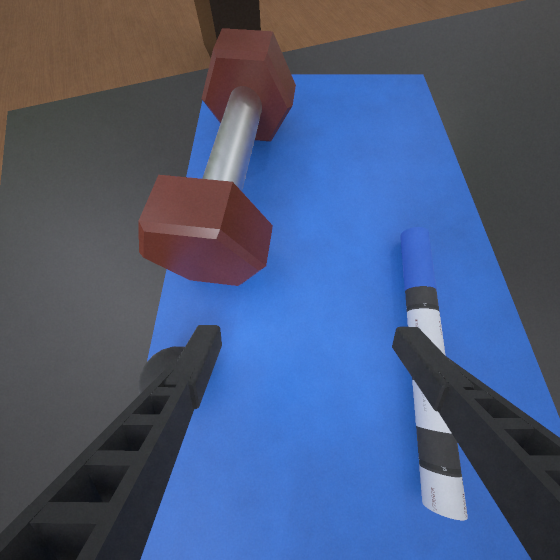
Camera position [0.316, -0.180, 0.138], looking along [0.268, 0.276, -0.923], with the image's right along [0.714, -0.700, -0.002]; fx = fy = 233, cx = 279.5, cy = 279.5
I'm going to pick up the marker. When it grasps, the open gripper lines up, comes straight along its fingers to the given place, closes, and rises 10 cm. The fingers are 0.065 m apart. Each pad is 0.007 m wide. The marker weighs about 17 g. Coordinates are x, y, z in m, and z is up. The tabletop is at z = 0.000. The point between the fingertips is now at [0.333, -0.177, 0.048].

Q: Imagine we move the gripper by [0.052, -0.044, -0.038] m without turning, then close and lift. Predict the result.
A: It's held firmly, and lifts cleanly.
